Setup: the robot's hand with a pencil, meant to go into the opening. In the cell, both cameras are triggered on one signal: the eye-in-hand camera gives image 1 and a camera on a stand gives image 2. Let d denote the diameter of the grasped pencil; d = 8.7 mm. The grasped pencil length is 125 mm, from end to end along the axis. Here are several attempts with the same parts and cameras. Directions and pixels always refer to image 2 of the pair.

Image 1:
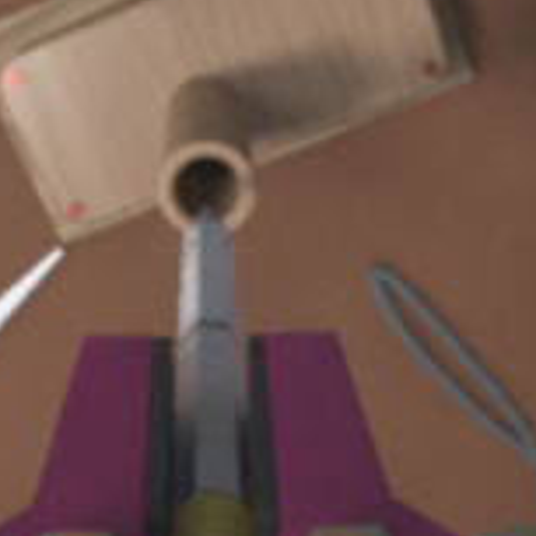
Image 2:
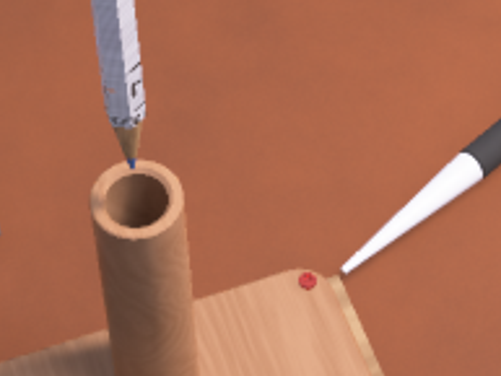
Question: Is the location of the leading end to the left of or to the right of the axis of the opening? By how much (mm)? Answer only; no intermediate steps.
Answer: 0 mm
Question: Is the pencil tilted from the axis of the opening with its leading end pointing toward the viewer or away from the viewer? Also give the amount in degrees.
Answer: 0°
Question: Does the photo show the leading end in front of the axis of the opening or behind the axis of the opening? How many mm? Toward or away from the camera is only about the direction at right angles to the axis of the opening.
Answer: 0 mm
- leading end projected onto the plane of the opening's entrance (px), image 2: (136, 197)

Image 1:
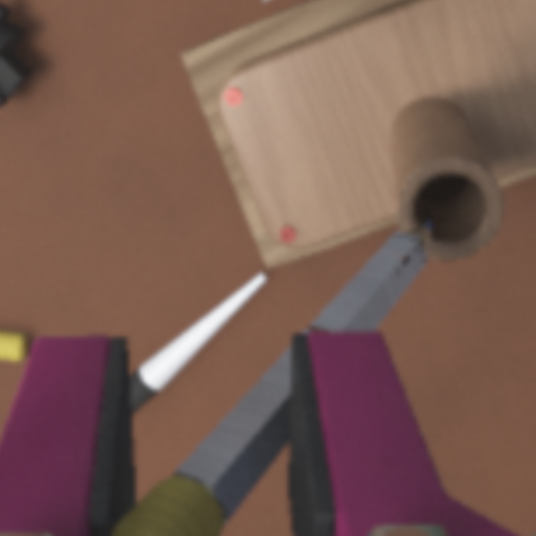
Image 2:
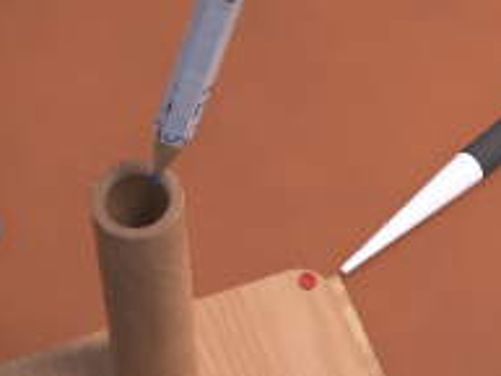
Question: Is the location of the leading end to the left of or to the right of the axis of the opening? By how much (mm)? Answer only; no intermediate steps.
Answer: 4 mm right
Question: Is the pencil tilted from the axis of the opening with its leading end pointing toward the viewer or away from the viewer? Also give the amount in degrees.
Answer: 2° away
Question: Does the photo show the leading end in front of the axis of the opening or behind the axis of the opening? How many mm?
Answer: 2 mm behind
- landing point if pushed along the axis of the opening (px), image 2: (154, 188)
